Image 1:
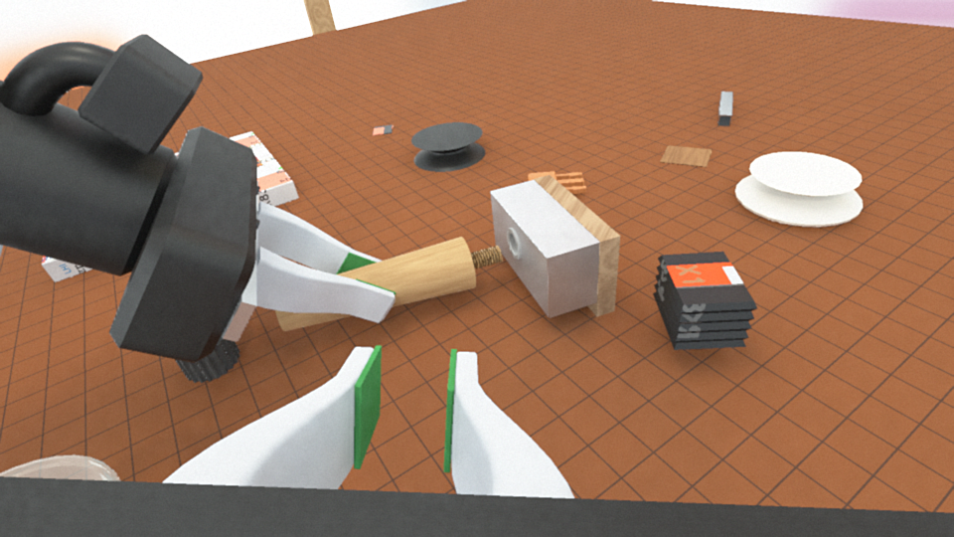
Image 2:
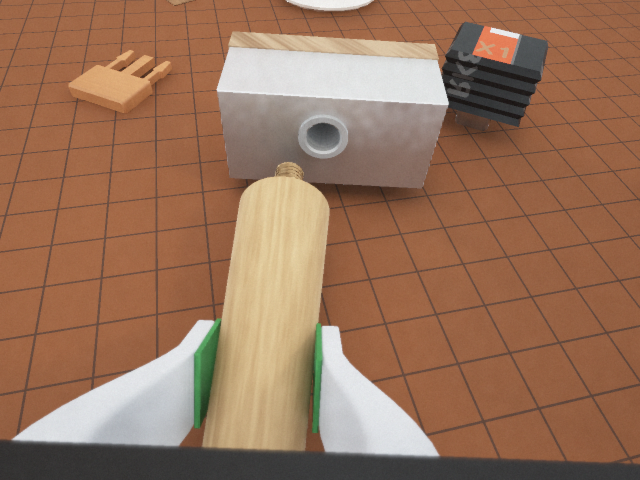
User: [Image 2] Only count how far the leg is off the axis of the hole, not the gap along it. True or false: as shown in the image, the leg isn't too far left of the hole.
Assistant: False
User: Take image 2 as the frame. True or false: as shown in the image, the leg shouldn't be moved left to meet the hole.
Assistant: True
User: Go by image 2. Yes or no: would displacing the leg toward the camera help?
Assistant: Yes
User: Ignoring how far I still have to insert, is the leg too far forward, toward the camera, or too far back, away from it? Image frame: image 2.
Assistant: It's too far back.
